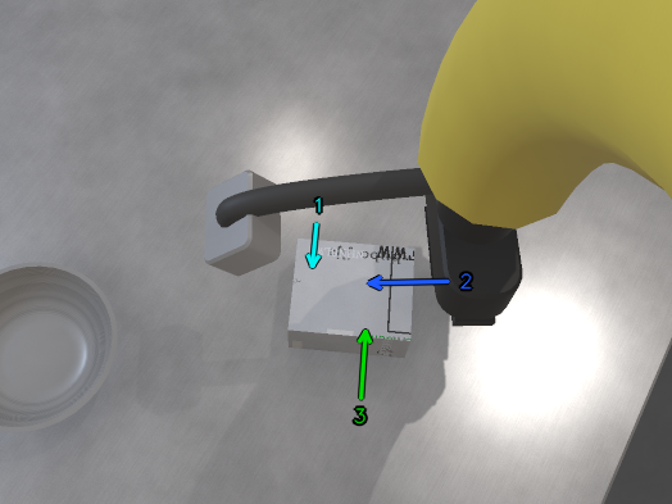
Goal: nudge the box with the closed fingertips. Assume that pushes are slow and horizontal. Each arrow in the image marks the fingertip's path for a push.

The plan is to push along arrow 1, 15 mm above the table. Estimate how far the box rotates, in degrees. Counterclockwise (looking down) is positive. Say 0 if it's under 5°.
17
